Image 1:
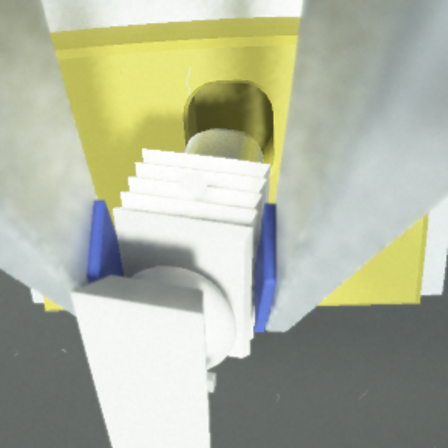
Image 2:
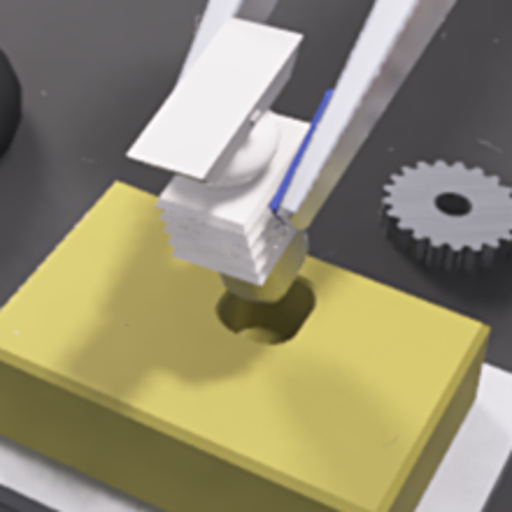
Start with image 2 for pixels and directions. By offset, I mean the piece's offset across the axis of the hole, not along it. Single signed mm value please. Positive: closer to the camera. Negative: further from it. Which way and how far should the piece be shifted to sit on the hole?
-2
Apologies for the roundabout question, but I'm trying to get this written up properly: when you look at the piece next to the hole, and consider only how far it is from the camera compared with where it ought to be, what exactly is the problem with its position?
It's too close to the camera
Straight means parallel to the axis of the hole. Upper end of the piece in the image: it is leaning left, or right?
left
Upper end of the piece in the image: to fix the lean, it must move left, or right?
right
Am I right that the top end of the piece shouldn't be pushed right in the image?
No
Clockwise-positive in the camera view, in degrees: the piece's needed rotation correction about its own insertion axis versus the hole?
-5°
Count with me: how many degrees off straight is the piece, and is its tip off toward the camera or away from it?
10 degrees, away from the camera.
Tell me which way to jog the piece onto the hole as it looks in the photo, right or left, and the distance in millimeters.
Right, 1 millimeter
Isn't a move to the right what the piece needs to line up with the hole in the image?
Yes
